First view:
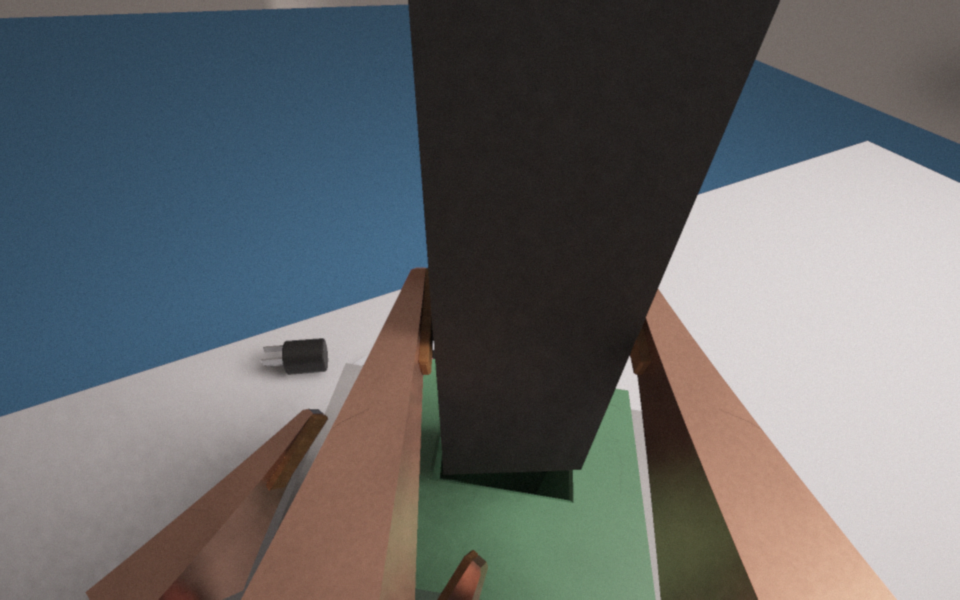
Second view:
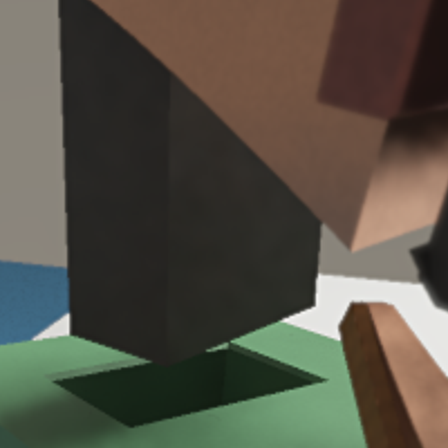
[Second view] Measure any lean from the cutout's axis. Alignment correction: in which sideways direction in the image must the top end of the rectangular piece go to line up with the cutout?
Right
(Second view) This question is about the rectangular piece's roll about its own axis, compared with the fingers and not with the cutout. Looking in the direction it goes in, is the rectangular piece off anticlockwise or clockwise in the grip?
anticlockwise
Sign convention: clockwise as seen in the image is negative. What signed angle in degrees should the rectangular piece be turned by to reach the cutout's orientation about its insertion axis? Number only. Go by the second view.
-10
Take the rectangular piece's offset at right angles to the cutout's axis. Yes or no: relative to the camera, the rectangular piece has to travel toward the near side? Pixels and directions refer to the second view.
No
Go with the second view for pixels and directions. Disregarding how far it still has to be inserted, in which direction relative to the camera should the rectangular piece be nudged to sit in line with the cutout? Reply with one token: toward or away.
away
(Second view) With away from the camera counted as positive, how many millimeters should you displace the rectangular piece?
1 mm
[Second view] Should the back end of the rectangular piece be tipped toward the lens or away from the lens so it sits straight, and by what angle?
Away from the lens, 3°
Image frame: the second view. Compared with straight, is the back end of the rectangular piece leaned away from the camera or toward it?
Toward the camera
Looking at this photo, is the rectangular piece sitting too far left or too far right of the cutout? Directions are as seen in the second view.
It's sitting too far right.
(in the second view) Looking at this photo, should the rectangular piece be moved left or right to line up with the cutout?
It should be moved left.
